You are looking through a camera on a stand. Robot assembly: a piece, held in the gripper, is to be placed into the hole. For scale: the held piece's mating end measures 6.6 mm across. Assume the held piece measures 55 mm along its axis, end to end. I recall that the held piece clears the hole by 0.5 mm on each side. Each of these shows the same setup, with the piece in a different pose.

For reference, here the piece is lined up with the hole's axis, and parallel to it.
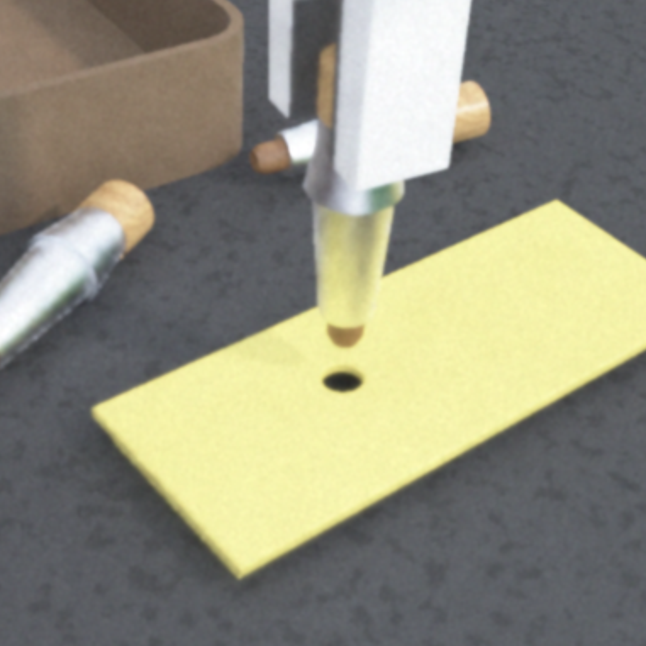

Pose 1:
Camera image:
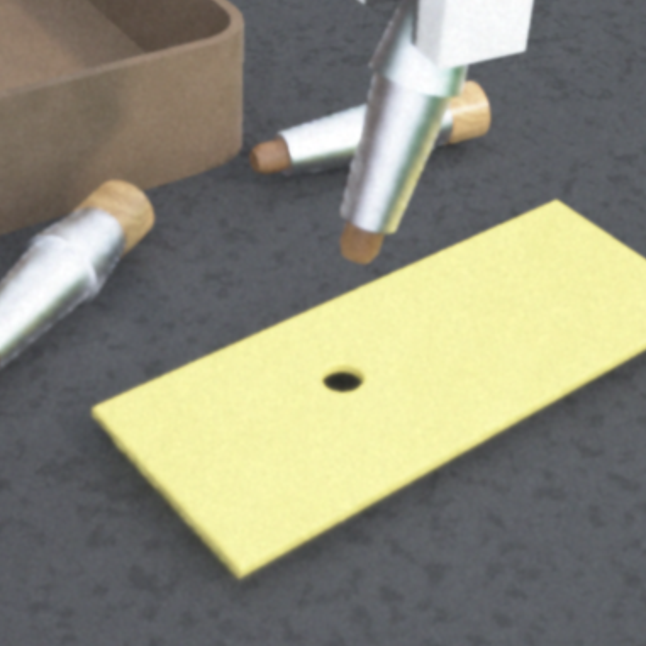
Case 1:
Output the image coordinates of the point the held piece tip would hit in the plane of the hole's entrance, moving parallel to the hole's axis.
x=348, y=370
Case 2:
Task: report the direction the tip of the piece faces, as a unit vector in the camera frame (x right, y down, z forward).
[-0.32, 0.93, 0.20]

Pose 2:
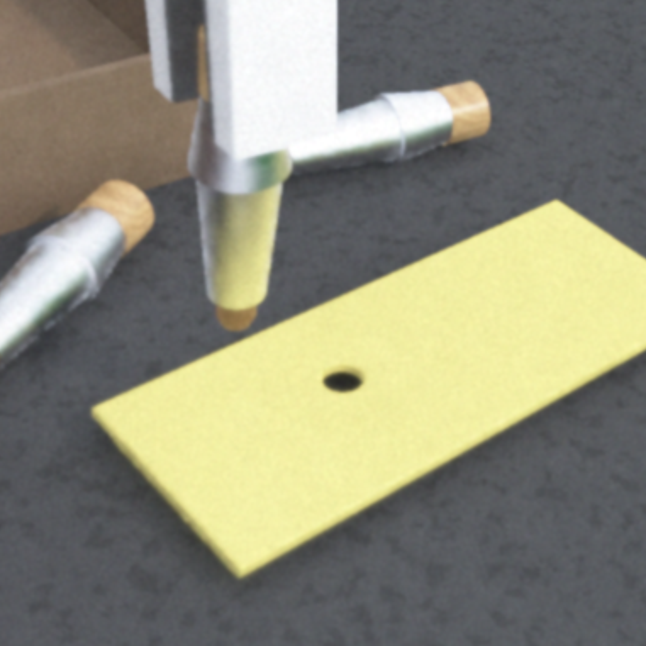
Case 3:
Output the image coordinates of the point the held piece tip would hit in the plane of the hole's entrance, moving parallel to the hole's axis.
x=234, y=385
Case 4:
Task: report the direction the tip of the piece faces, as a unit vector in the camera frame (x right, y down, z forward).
[-0.11, 0.84, 0.53]

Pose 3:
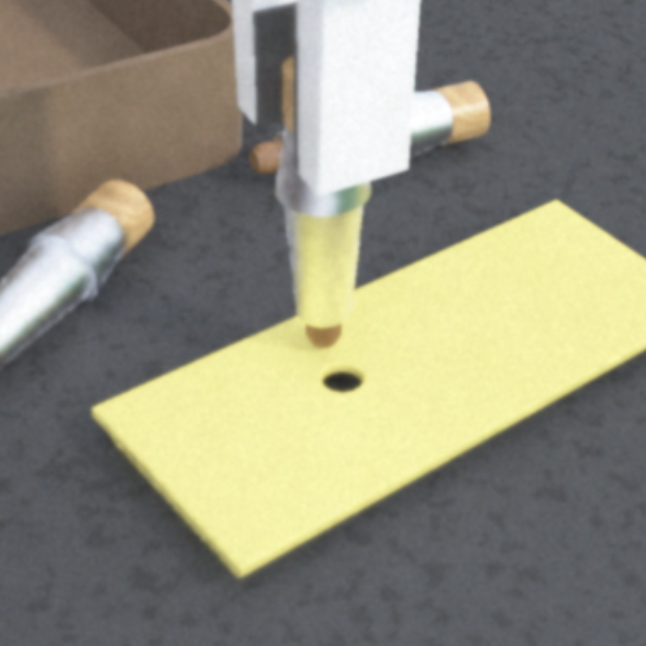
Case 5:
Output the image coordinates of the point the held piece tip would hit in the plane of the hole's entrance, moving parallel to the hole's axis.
x=323, y=346
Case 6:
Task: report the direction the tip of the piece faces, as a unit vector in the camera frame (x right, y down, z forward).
[-0.05, 0.86, 0.50]

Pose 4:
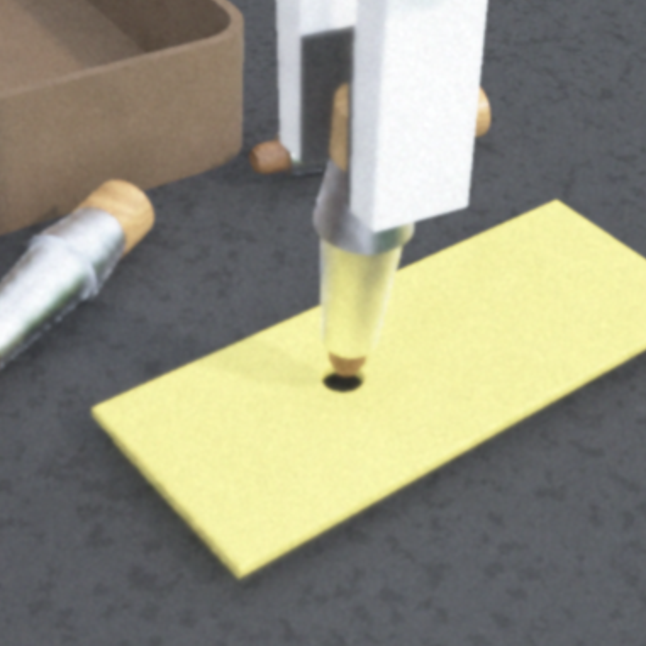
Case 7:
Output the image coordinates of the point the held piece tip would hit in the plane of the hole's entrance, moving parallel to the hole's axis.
x=344, y=391
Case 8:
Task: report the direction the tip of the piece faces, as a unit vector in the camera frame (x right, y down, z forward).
[-0.14, 0.81, 0.57]

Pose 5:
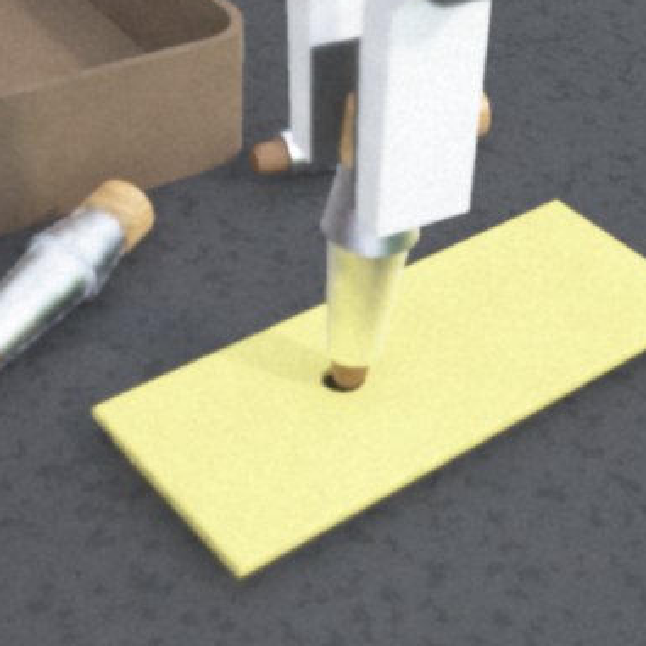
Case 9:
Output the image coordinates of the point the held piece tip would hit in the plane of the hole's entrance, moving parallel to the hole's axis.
x=347, y=383
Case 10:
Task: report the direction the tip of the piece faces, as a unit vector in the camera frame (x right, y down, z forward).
[-0.16, 0.85, 0.50]

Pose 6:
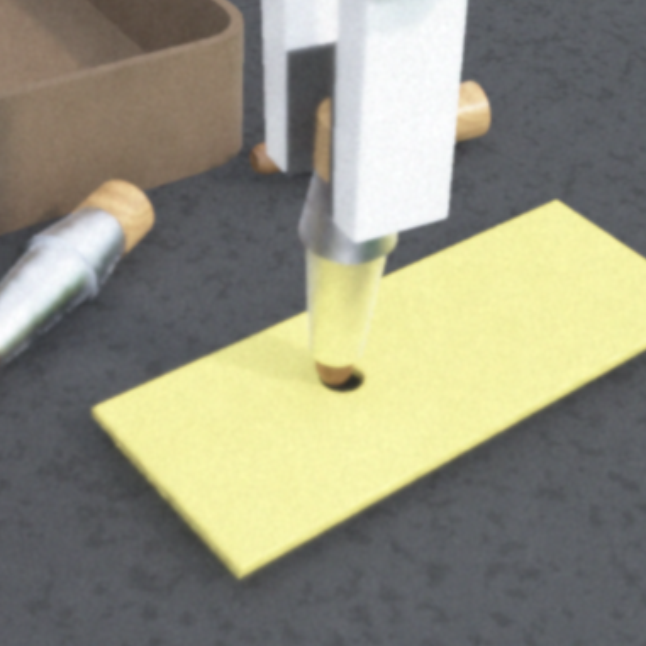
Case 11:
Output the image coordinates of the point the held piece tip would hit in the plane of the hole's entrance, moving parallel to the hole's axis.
x=333, y=378
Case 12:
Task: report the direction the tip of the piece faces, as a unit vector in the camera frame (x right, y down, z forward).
[-0.13, 0.82, 0.56]

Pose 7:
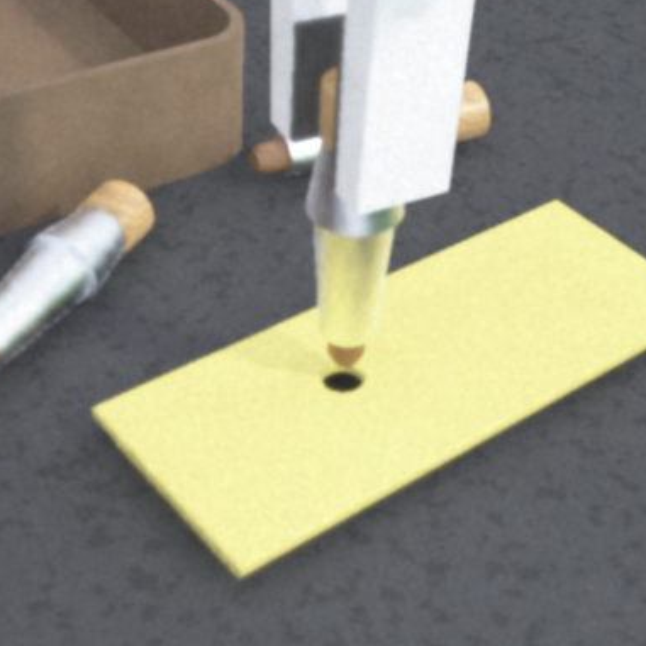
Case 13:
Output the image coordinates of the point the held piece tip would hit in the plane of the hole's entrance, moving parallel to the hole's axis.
x=344, y=376
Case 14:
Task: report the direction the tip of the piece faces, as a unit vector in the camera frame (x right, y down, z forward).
[-0.10, 0.85, 0.52]
